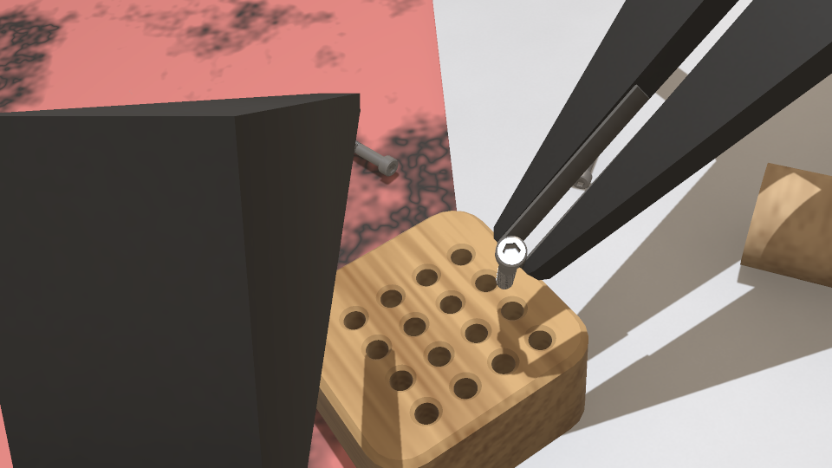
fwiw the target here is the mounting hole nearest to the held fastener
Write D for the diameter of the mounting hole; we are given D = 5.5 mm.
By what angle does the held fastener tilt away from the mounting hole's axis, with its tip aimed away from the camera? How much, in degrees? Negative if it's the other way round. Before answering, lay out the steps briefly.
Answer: Tip at x=504, y=281
30 mm back along its center line: x=510, y=253
If it were straight, that would be at x=498, y=191
The difference has a component of 51.7 px nearer to the camera
At about 3.75 px/mm, that's 51.7 / 3.75 = 13.8 mm
Its upper end leans asin(13.8 / 30) = 27° that way, so its tip points further from the camera
Answer: +27

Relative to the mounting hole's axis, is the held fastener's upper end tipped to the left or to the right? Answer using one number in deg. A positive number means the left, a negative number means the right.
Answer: -3
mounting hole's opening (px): x=512, y=308
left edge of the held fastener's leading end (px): x=495, y=281
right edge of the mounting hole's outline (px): x=523, y=307
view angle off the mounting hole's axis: 36°
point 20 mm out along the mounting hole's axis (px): x=509, y=255
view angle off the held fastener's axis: 11°
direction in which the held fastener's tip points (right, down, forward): [0.06, 0.23, 0.97]
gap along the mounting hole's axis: 11.8 mm
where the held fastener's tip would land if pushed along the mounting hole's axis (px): x=506, y=311
